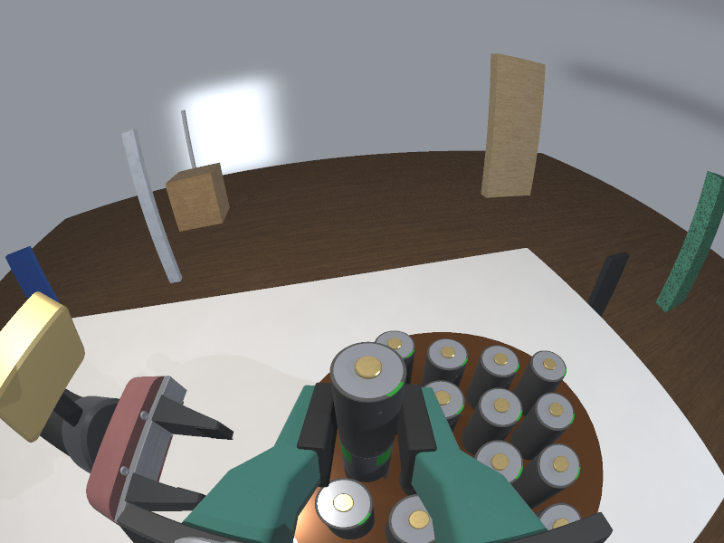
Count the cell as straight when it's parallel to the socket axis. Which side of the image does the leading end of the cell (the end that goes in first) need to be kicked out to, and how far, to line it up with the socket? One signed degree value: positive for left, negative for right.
-2°
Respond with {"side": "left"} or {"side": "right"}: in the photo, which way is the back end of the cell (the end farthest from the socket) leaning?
{"side": "right"}
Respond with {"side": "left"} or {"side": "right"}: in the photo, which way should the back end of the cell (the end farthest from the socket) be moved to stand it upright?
{"side": "left"}
